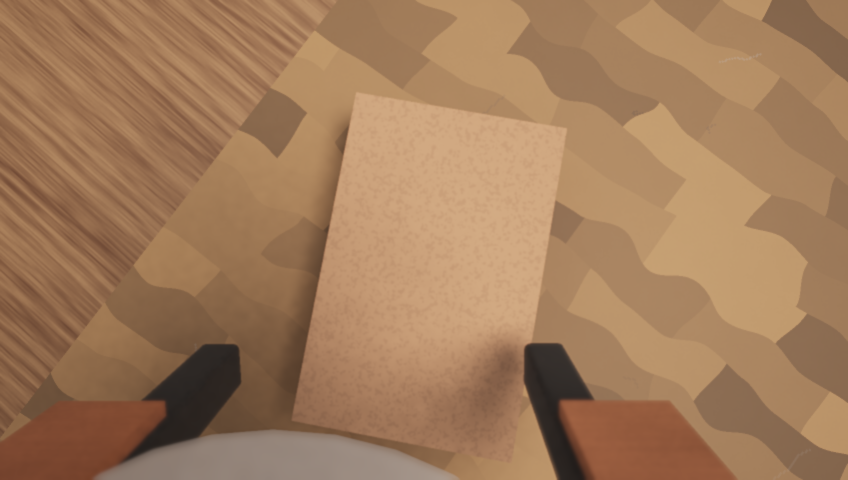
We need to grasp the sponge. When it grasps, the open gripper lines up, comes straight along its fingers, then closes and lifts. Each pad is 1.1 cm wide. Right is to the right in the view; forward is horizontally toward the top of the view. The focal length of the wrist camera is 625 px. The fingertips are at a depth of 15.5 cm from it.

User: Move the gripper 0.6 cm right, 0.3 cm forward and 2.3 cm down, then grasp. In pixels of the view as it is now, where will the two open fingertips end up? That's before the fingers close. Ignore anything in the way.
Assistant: (287, 346) and (533, 346)

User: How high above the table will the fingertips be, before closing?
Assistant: 2.4 cm

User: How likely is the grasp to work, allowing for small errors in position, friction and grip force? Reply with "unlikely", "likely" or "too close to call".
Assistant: too close to call
